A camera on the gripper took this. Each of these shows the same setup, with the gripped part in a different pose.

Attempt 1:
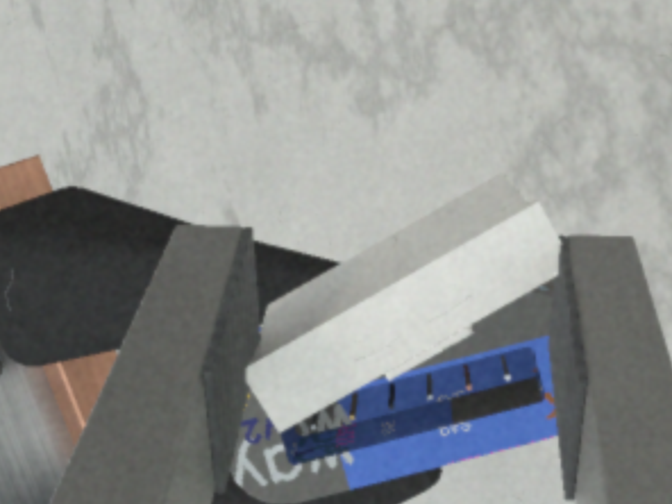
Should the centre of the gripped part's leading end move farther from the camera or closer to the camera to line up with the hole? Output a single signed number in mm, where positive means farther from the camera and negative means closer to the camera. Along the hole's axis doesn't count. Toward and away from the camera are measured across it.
22.3
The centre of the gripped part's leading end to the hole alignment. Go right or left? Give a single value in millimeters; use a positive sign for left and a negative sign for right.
-2.0
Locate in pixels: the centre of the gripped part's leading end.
(399, 263)

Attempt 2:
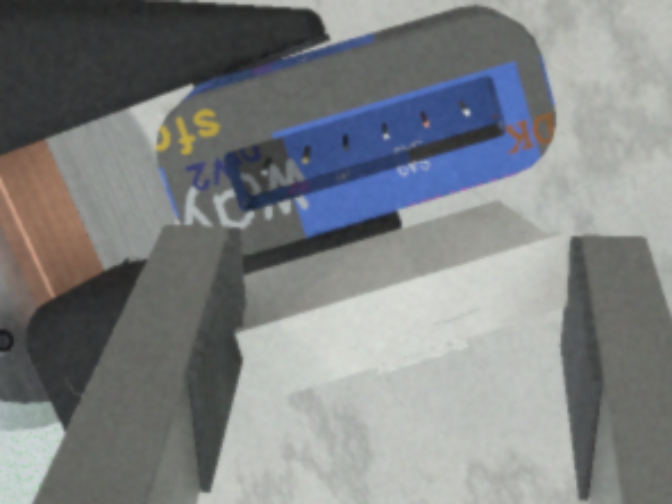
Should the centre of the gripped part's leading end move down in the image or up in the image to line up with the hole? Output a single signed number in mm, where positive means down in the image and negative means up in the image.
-17.0
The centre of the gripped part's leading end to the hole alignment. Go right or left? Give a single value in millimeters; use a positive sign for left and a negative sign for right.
1.4
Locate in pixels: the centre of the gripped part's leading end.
(378, 265)

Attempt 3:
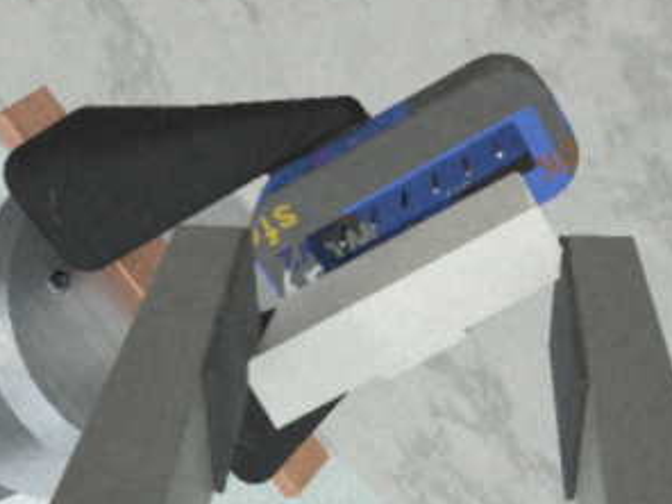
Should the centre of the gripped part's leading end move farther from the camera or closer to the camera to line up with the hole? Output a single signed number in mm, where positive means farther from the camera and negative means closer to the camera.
-1.0
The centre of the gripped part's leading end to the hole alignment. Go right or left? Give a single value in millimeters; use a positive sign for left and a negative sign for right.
-2.1
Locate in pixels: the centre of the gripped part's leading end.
(411, 260)

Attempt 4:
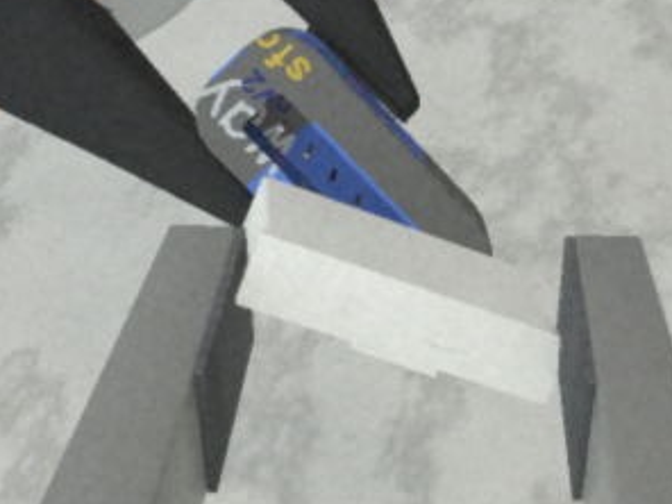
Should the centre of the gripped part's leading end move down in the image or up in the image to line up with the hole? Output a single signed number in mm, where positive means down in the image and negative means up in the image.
-1.5
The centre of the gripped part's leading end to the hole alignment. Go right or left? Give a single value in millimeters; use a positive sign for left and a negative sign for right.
6.8
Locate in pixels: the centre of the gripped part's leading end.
(383, 248)

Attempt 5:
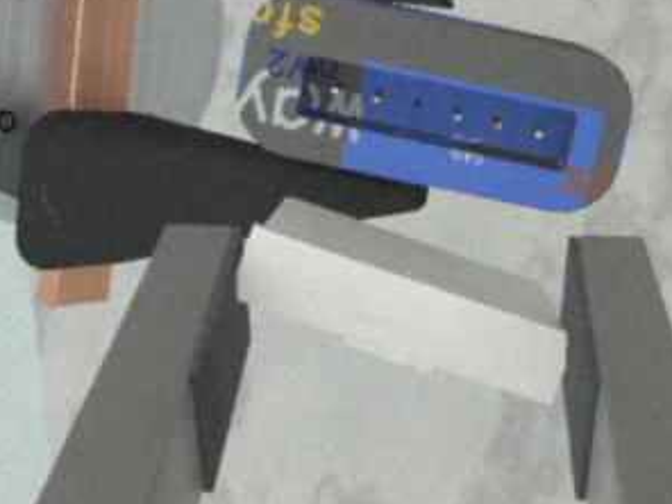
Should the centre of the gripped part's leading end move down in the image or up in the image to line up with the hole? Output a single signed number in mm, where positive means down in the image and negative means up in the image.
-21.5
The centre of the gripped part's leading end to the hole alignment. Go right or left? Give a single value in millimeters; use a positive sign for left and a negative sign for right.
-4.4
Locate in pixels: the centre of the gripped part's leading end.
(407, 267)
